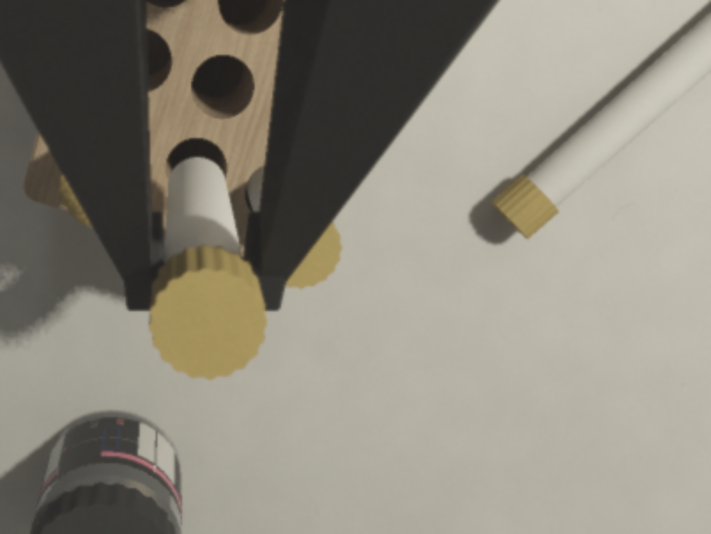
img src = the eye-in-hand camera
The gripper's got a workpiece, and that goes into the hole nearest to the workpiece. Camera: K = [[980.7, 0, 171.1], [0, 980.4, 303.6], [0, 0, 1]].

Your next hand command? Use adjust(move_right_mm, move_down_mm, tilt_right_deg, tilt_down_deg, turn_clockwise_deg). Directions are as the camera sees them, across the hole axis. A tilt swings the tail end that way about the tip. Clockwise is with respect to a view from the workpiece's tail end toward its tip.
adjust(0.3, 0.0, 0, 0, 0)
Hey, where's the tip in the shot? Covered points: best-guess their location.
(196, 185)
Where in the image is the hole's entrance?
(196, 168)
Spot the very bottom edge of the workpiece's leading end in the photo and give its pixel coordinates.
(196, 210)
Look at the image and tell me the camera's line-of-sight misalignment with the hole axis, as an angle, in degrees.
11
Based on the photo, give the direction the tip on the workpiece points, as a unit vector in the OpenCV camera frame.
[0.01, -0.32, 0.95]
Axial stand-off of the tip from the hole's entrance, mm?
Unclear when looking along the axis: about 0 to 23 mm. A side view would settle it.
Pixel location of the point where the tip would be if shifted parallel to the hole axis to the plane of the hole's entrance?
(195, 168)
